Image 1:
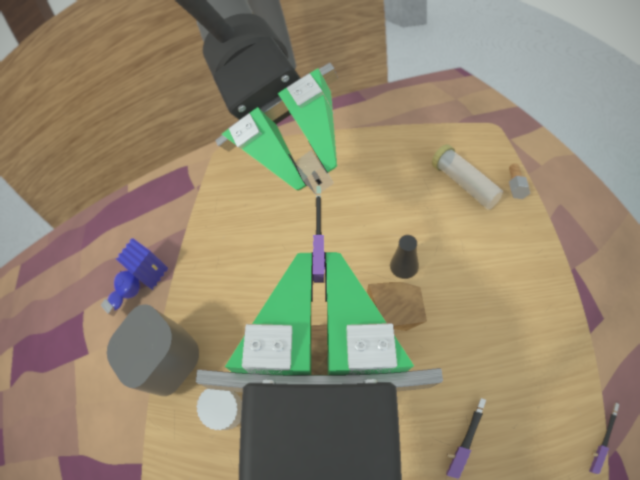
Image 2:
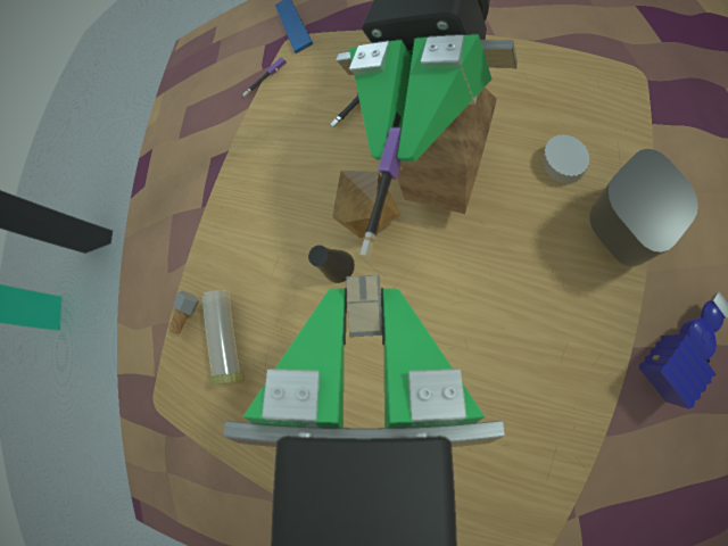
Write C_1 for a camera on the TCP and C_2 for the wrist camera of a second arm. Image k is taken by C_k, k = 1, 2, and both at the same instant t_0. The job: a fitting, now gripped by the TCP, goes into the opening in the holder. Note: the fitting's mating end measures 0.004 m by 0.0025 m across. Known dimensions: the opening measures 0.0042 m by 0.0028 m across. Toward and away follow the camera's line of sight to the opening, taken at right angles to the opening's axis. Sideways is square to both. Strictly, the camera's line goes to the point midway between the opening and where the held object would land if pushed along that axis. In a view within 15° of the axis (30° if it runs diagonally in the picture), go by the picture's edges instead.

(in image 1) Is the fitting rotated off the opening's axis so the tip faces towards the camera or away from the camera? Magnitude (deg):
Towards, 5°

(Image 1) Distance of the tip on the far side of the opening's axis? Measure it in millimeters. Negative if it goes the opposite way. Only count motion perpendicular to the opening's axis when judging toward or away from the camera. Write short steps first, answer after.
Image 1: tip at (318, 188), opening at (318, 181)
Image 2: tip at (364, 255), opening at (362, 276)
Let g be the gap along the axis, d the offset away from image 1's camera, and s the offset to the right in image 1
s ≈ -1.8 mm
In image 1 it looks 3.2 mm out along the axis: 0.58 g + 0.82 d + 0.01 s = 3.2
In image 2 it looks 8.3 mm out along the axis: 1.0 g - 0.02 d = 8.3
Solving: g = 8.3 mm, d = -1.9 mm
=> -1.9

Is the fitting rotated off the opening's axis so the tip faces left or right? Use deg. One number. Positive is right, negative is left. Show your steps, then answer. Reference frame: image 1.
Tip at (318, 188)
50 mm back along its center line: (318, 264)
If it were straight, that would be at (348, 248)
The difference has a component of 34.1 px left
At about 2.19 px/mm, that's 34.1 / 2.19 = 15.6 mm
Its tail end leans asin(15.6 / 50) = 18° that way, so its tip points right
=> 18
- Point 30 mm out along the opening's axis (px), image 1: (334, 211)
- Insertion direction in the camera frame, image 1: [-0.27, -0.66, 0.70]
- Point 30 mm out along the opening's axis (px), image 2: (358, 205)
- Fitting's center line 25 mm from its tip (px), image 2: (380, 199)
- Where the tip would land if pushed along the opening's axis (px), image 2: (365, 275)
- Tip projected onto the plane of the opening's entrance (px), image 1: (314, 180)
